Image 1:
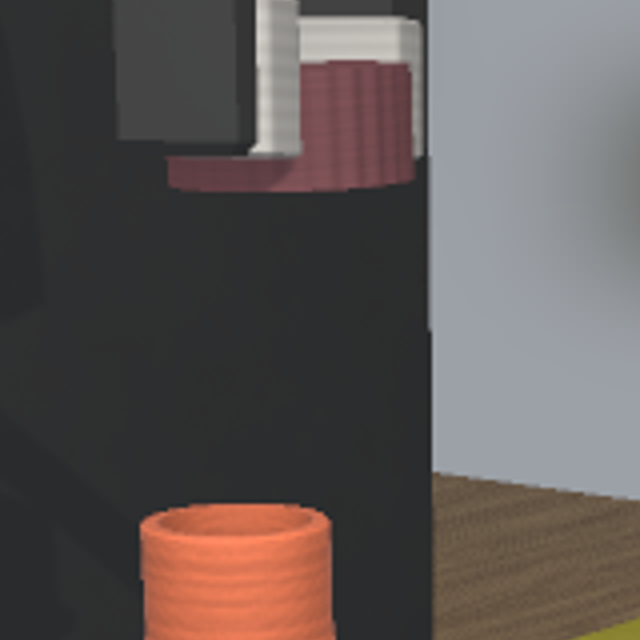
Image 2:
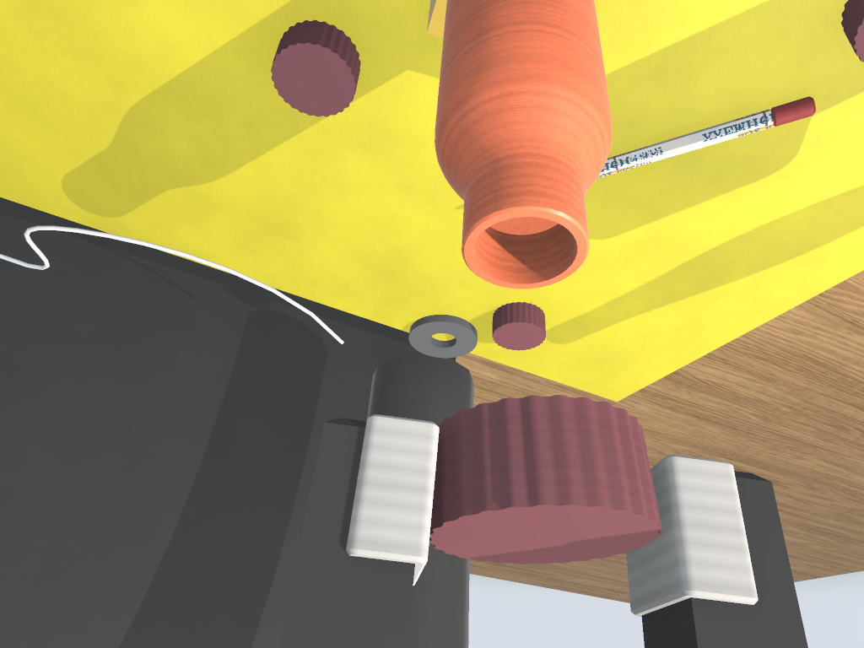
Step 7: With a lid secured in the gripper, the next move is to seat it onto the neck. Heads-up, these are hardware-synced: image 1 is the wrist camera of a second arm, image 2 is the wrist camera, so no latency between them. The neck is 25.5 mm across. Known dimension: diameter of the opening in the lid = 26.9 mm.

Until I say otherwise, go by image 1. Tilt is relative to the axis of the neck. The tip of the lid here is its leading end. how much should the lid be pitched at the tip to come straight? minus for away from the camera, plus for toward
+3°
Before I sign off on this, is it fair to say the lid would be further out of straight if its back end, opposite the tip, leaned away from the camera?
No
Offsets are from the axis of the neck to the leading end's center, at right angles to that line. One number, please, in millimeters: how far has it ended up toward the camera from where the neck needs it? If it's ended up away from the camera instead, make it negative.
+2.2 mm
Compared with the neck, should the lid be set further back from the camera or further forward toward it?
Further back
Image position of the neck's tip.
[235, 520]
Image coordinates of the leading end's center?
[292, 180]
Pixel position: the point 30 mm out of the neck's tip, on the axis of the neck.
[227, 294]
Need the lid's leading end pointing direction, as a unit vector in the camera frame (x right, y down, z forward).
[0.02, 0.95, 0.32]
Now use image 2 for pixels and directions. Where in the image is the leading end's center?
[533, 441]
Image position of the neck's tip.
[524, 252]
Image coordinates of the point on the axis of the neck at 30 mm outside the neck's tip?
[527, 384]
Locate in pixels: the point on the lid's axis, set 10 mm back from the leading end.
[539, 508]
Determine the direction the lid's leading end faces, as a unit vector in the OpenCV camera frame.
[0.01, -0.84, 0.55]
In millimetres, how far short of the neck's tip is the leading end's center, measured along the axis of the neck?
44.6 mm
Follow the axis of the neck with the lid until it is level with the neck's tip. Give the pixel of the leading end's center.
[527, 221]
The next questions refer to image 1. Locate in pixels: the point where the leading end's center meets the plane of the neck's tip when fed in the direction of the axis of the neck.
[302, 521]
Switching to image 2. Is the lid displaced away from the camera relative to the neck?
No
